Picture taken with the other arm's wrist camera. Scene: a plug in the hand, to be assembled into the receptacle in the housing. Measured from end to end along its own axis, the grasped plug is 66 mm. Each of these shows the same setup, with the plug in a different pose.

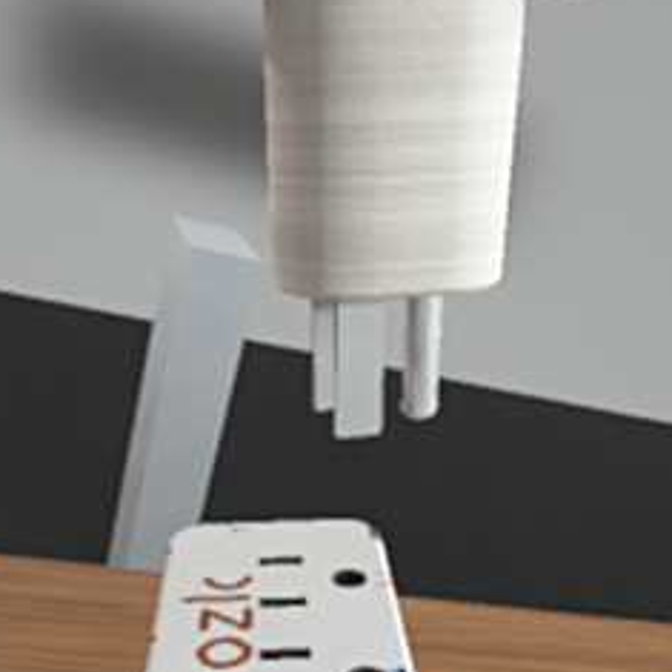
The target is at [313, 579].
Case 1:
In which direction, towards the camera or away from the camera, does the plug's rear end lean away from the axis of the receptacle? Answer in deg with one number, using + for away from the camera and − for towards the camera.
3

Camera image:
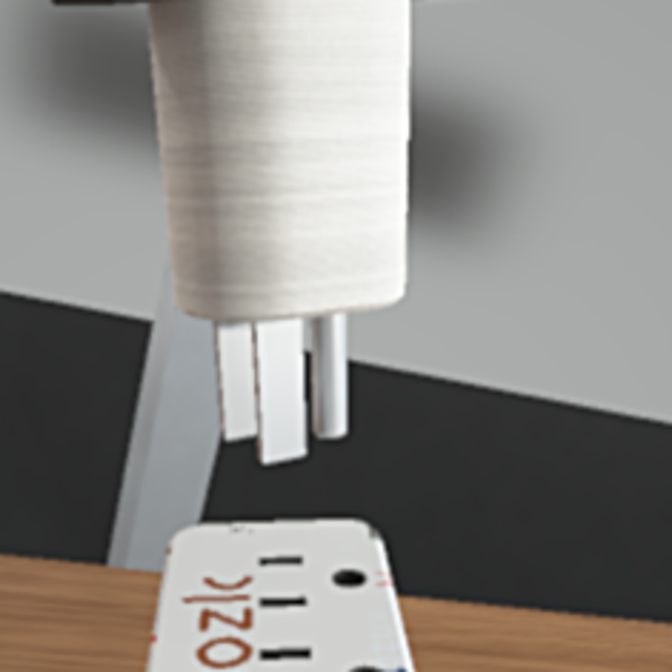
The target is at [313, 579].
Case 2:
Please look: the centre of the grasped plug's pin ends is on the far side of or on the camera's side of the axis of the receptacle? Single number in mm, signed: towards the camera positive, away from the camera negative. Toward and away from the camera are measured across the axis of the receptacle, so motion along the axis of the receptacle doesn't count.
3.7
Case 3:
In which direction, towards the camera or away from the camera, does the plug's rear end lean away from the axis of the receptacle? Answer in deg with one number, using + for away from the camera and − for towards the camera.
6

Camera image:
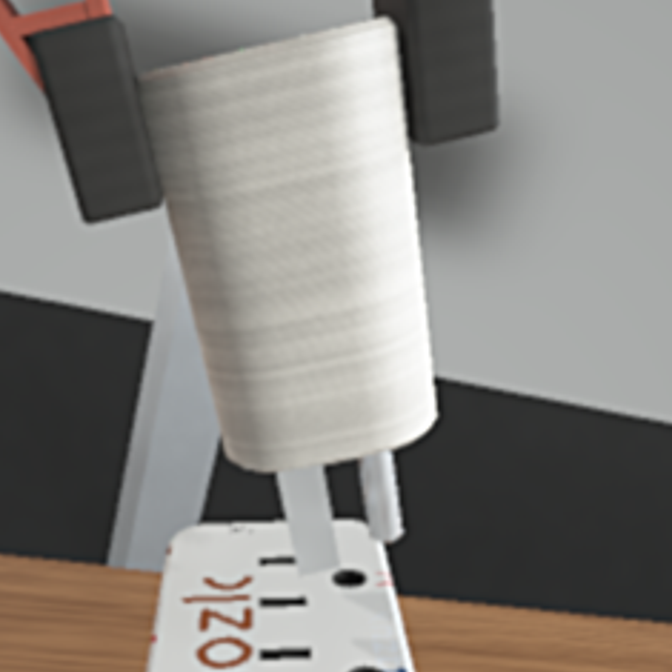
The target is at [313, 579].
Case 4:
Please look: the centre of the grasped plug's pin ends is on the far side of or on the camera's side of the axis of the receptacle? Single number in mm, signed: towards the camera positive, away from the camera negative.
3.2

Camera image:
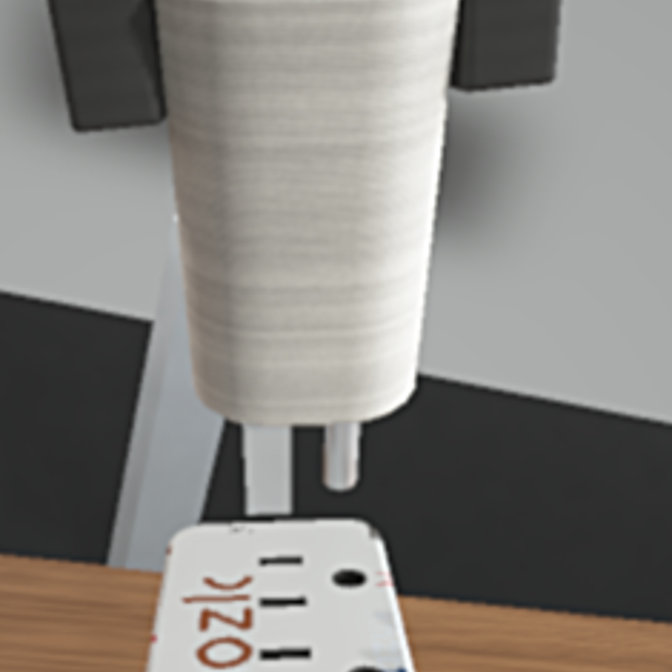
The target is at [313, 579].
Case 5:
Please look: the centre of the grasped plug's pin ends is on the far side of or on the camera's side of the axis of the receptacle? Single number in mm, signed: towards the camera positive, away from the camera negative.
-0.9
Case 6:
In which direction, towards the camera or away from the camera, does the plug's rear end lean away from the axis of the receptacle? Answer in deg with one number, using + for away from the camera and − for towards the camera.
-14

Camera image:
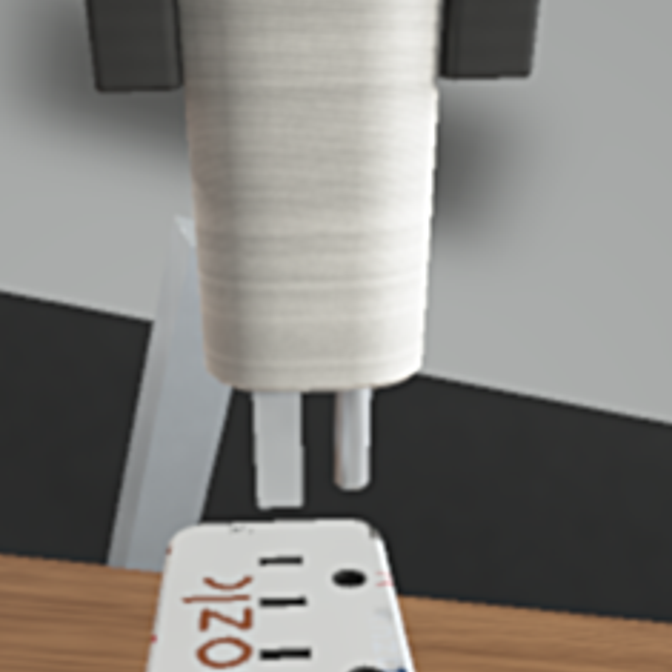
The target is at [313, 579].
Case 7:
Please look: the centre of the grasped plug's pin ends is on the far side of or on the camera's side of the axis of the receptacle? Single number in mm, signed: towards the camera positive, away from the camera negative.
0.0
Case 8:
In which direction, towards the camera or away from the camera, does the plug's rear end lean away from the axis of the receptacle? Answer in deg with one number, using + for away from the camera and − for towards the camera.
0
